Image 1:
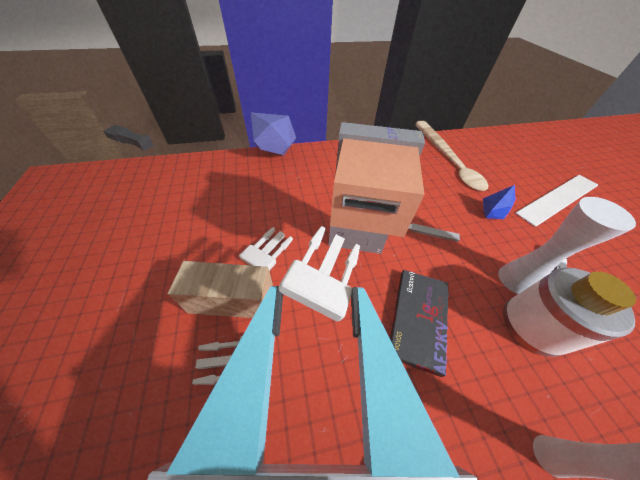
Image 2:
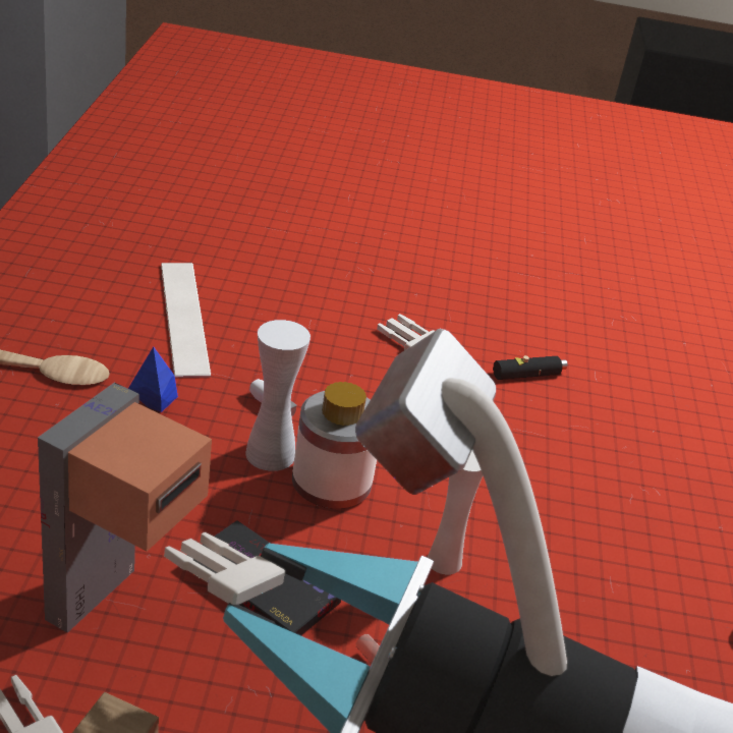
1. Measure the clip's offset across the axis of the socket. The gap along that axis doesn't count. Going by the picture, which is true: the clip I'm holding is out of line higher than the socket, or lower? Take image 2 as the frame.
lower
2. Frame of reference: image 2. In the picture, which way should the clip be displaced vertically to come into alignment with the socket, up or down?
Up
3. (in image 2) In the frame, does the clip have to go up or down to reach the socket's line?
It has to go up in the frame.
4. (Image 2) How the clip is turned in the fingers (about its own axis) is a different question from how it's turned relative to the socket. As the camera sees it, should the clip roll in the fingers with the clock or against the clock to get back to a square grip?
against the clock
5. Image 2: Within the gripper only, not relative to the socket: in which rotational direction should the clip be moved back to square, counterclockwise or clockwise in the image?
Counterclockwise
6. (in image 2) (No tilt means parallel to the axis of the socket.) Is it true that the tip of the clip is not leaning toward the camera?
Yes
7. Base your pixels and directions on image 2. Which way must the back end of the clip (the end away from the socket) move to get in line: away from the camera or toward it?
Away from the camera
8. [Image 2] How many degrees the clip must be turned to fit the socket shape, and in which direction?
15° counterclockwise
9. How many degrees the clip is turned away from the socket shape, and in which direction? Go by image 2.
15° clockwise
